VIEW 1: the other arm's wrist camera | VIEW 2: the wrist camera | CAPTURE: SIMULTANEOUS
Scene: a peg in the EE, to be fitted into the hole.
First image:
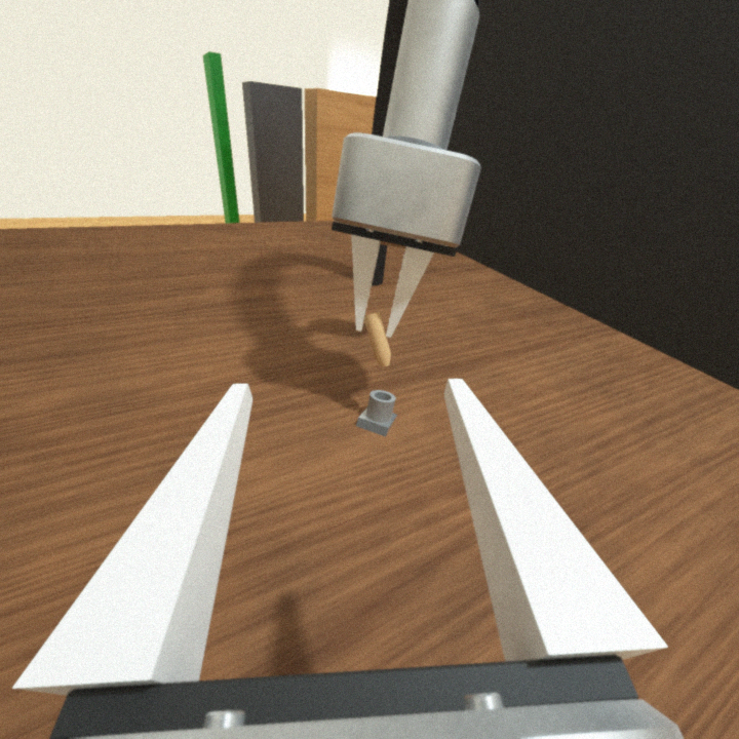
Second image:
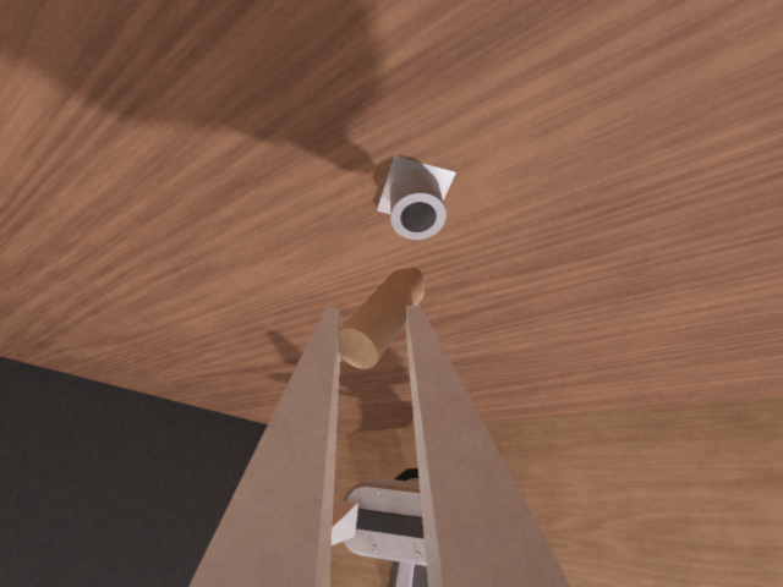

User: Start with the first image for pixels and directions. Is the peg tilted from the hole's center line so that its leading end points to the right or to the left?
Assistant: right
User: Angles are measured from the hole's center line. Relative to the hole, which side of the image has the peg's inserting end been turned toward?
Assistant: Right
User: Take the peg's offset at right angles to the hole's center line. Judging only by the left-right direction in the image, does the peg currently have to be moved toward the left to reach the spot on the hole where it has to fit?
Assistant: No
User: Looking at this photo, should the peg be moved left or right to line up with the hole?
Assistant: It should be moved right.
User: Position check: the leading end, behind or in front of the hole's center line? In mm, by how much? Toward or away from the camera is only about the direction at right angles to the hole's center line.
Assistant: 5.1 mm in front
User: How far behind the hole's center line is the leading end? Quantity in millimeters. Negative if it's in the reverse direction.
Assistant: -5.1
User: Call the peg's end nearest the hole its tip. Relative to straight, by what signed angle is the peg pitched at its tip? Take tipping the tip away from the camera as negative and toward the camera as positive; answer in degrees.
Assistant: +11°
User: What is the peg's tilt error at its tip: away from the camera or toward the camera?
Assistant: The tip is off by 11° toward the camera.
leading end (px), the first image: [385, 365]
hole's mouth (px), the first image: [382, 396]
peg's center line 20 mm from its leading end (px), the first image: [379, 342]
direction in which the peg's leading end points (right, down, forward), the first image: [0.27, 0.95, 0.13]
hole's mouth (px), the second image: [418, 217]
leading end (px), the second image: [414, 276]
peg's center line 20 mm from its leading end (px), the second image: [391, 304]
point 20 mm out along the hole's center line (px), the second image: [422, 248]
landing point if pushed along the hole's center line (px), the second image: [409, 227]
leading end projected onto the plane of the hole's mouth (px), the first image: [378, 397]
